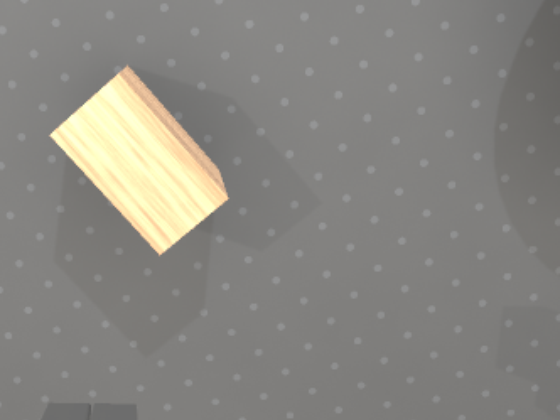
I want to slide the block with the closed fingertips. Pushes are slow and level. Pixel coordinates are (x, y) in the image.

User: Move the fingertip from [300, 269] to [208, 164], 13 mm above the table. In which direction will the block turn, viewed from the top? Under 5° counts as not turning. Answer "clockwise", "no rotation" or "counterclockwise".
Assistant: counterclockwise
